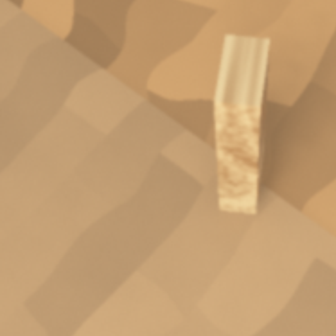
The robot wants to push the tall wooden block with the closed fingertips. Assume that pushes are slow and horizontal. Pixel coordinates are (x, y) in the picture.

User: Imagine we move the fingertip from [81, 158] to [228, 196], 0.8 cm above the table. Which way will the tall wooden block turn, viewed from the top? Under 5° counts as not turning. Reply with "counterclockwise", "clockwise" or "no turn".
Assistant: counterclockwise
